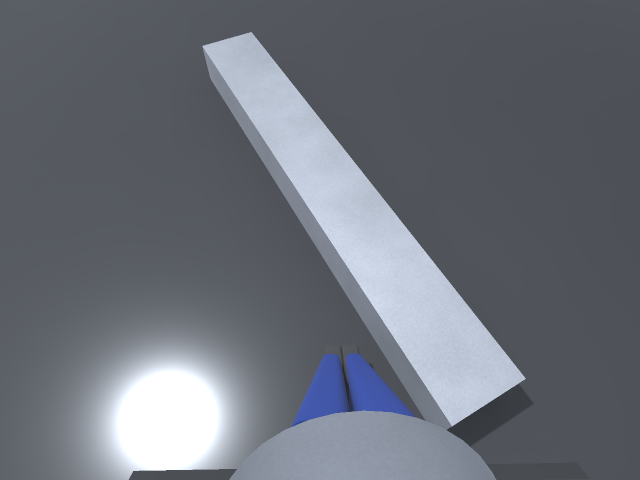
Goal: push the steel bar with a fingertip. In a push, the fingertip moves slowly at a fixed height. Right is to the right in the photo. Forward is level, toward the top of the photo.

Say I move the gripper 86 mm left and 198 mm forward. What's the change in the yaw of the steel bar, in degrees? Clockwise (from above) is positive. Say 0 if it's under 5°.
0
